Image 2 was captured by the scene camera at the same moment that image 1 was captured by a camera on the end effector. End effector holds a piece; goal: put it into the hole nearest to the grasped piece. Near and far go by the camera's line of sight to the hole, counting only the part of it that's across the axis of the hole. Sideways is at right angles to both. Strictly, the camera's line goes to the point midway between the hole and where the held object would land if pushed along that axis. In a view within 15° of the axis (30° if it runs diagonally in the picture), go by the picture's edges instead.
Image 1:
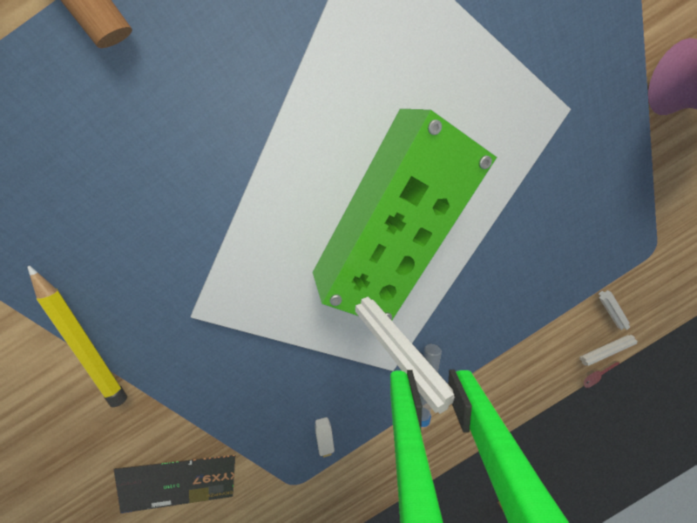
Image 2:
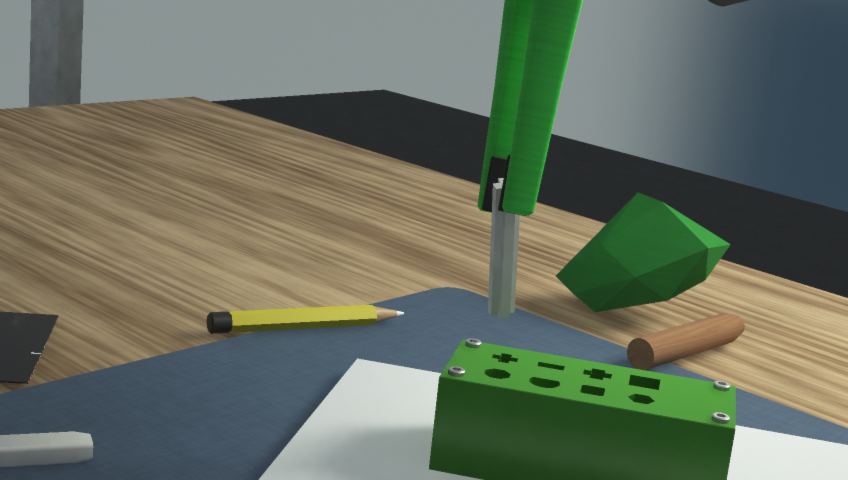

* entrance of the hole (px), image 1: (360, 282)
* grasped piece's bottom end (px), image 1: (364, 305)
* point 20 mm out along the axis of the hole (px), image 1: (372, 302)
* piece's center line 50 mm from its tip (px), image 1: (432, 387)
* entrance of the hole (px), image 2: (504, 358)
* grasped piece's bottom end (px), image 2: (501, 311)
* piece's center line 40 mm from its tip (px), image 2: (505, 225)
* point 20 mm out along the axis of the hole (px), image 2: (511, 309)
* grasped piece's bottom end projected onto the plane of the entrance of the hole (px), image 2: (495, 355)
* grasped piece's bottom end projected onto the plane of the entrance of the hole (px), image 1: (354, 287)

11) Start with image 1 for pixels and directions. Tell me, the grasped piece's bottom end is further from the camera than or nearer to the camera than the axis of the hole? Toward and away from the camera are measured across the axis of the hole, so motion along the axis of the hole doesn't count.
further

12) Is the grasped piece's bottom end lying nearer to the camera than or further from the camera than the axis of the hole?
further

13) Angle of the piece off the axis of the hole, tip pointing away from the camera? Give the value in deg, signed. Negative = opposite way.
-16

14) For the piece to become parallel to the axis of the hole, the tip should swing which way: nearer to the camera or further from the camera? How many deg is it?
further, 16 deg

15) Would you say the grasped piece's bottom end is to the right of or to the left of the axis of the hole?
left

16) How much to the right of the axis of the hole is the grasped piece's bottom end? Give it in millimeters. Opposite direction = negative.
-4.2

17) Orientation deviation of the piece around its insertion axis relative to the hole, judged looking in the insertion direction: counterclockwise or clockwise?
counterclockwise

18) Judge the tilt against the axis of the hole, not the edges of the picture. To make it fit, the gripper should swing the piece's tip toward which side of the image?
Right

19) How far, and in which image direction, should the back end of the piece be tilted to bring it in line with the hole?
10° to the left
